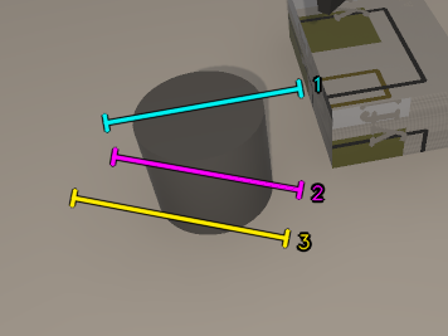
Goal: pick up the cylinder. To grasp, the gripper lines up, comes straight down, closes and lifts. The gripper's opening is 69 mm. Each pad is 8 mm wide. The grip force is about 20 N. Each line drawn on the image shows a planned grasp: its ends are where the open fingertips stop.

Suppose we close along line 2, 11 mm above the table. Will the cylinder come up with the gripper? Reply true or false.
true
